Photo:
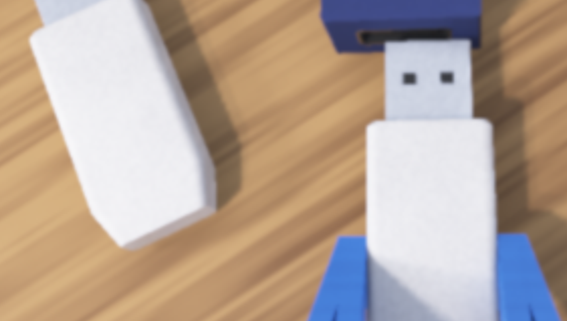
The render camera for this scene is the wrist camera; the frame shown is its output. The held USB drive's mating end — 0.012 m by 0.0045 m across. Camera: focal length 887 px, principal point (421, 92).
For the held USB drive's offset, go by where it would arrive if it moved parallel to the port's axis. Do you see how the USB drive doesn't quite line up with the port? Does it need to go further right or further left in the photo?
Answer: It needs to go further left.
